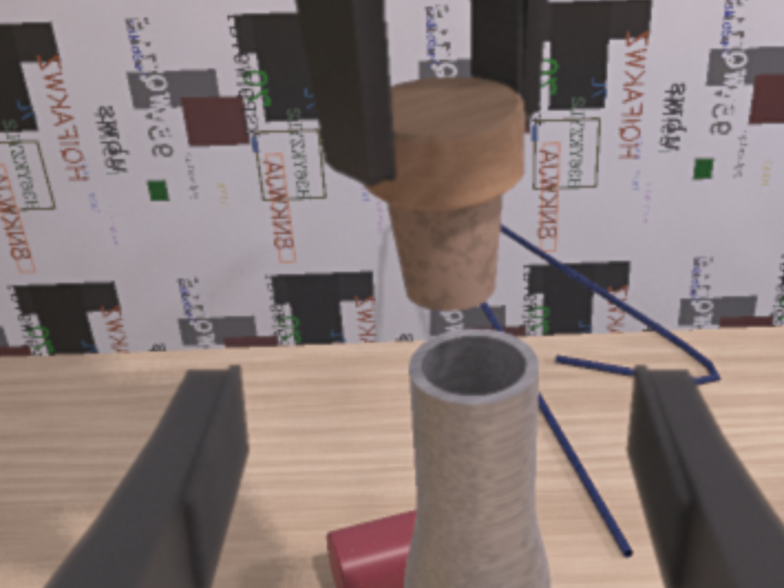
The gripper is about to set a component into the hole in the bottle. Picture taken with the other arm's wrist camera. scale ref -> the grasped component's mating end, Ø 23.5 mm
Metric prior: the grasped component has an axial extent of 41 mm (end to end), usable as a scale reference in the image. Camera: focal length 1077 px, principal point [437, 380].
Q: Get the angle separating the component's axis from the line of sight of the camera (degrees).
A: 60°
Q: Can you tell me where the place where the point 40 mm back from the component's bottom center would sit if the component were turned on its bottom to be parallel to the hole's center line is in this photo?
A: [445, 109]
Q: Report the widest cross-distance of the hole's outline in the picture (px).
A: 105 px
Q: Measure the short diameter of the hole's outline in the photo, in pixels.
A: 60 px
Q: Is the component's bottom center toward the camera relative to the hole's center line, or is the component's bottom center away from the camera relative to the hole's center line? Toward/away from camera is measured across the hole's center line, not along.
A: Toward
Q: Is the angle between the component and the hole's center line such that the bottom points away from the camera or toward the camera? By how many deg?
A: Toward, 1°
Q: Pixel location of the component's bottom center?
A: [450, 288]
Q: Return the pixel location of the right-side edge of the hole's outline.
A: [526, 363]
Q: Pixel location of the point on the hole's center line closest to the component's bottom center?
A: [472, 276]
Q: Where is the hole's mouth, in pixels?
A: [473, 364]
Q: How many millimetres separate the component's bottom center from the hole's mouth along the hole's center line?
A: 23 mm
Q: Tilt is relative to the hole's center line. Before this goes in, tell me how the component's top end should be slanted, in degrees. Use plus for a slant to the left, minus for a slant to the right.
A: -2°
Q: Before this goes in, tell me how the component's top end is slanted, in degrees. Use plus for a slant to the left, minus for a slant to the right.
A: +2°
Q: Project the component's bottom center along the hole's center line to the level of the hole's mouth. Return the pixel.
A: [453, 376]
